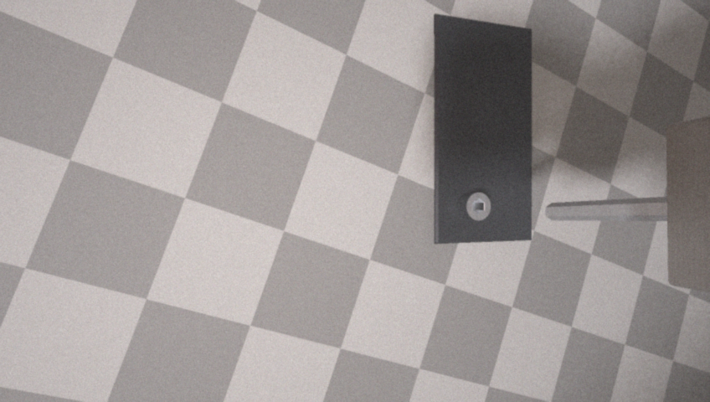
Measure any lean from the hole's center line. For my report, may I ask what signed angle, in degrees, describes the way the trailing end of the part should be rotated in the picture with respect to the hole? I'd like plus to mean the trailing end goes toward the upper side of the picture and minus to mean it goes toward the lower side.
-3°
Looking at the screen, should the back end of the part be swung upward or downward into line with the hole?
downward
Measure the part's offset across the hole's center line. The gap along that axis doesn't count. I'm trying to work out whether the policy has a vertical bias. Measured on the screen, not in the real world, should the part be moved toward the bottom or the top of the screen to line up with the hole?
Top
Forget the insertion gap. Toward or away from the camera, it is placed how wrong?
Too much toward the camera
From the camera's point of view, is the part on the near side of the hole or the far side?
The near side.
